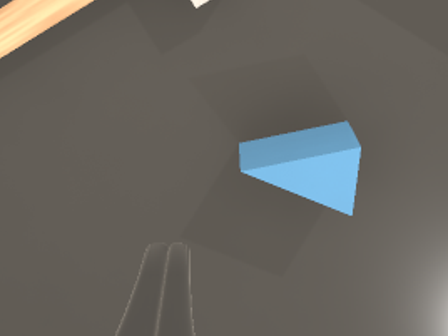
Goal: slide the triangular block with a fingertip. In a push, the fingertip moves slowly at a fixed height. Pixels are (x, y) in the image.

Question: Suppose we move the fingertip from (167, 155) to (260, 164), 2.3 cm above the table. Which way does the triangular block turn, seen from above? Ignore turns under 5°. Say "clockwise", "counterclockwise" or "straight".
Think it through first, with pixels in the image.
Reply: In the image, it goes mostly right.
The center of mass is at (313, 163). Projected to the push's height, it's at (314, 168).
The push's line passes through the center of mass.
Pushing right, through the center of mass, slides it with almost no turn.
Answer: straight
